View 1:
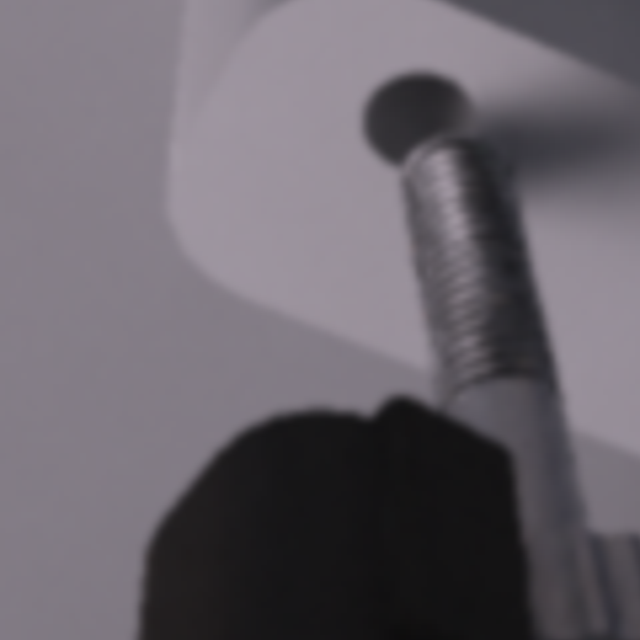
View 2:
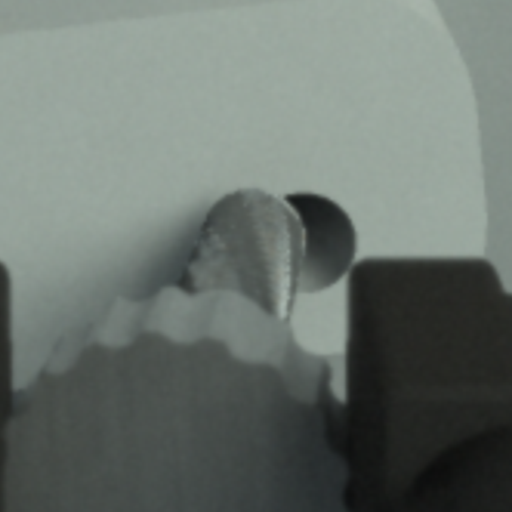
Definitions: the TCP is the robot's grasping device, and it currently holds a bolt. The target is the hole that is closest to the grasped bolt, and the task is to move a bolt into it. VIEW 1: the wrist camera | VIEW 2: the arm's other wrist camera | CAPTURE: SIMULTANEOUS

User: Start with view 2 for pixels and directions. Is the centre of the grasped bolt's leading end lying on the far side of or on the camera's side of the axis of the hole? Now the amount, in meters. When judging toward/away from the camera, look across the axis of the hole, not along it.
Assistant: camera's side, 0.002 m
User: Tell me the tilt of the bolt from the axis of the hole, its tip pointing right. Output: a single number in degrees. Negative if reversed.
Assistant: 7
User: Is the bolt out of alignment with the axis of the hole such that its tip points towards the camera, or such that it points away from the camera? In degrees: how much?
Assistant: away, 5°
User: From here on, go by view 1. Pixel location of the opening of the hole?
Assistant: (420, 121)
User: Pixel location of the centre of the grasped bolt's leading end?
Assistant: (455, 172)
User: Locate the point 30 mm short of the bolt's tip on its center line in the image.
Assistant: (522, 520)
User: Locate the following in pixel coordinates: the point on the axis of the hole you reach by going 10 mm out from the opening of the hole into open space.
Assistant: (426, 206)
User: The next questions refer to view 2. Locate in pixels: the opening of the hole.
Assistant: (302, 243)
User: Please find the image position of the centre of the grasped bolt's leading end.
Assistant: (253, 236)
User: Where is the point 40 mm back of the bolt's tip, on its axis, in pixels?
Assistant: (183, 465)
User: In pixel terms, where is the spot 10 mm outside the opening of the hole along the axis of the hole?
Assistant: (311, 297)
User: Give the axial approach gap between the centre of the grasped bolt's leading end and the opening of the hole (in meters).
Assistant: 0.002 m
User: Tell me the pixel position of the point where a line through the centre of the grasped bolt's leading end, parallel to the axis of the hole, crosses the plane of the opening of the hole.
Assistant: (253, 228)
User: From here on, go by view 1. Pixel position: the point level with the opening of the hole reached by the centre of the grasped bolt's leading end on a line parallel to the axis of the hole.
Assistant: (454, 159)
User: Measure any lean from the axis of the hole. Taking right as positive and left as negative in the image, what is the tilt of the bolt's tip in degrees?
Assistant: -4°
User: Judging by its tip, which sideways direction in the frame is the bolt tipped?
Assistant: Left
